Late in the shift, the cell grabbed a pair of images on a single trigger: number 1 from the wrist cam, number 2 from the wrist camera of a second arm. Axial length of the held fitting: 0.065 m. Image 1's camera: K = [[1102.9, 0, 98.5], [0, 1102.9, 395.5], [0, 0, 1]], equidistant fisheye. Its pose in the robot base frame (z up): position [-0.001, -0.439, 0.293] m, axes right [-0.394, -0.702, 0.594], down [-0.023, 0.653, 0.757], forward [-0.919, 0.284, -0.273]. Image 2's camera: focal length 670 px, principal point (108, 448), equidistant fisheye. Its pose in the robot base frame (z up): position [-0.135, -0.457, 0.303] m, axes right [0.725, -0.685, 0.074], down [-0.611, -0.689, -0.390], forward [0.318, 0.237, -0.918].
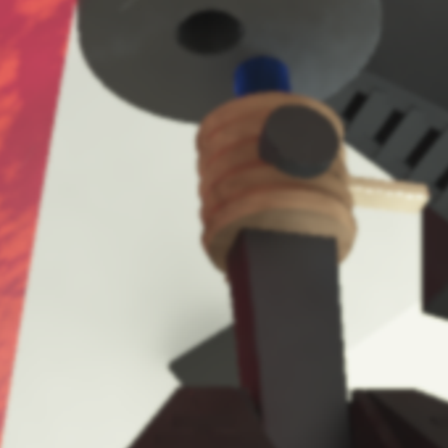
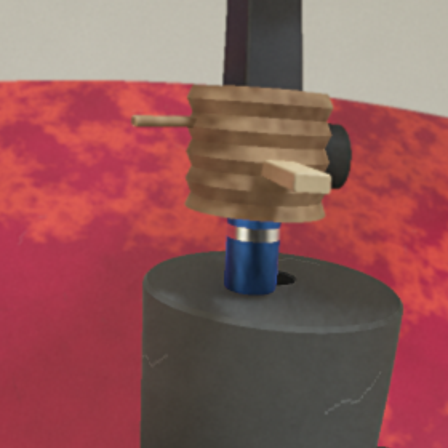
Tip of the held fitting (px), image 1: (261, 73)
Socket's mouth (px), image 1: (209, 33)
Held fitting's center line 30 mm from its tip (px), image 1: (291, 364)
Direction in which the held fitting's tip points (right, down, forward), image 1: [-0.01, -0.91, 0.41]
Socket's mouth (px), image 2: (268, 276)
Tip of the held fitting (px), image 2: (249, 287)
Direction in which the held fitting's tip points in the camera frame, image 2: [0.01, 0.86, 0.51]
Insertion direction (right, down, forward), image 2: [0.01, 0.86, 0.51]
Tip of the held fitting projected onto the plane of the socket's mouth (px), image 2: (249, 293)
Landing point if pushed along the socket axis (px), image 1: (260, 68)
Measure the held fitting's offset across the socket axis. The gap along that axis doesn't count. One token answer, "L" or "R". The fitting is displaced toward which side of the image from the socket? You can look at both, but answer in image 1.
R
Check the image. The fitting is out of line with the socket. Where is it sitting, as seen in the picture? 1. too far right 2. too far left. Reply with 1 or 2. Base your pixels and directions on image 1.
1
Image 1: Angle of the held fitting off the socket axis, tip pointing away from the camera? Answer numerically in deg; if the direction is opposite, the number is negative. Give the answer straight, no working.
0
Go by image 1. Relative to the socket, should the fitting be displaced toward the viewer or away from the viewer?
Toward the viewer
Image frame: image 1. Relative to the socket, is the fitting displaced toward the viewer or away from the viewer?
Away from the viewer
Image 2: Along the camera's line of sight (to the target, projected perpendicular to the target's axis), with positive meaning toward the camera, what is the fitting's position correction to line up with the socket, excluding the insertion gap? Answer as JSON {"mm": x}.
{"mm": -7}
